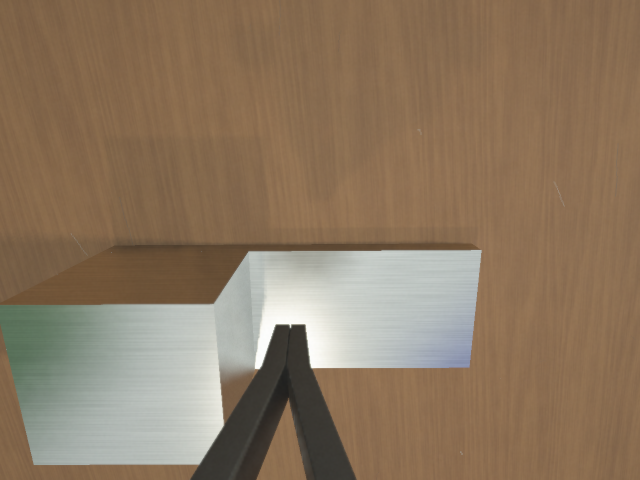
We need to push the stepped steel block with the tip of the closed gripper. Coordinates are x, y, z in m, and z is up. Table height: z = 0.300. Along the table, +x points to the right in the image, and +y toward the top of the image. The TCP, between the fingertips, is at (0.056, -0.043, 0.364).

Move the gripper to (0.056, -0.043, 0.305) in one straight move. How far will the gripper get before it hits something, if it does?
About 0.052 m
